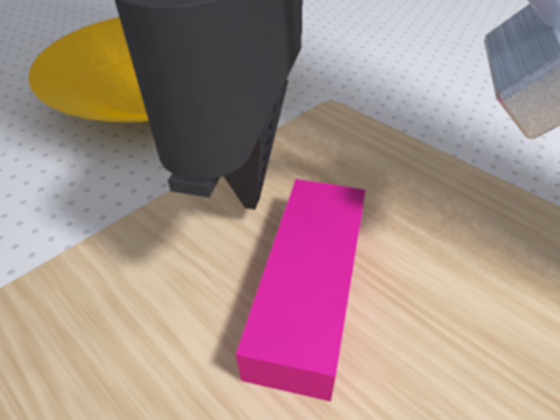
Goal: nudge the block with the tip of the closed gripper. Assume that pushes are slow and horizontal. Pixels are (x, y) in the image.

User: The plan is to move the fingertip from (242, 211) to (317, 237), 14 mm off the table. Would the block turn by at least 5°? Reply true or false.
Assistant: true
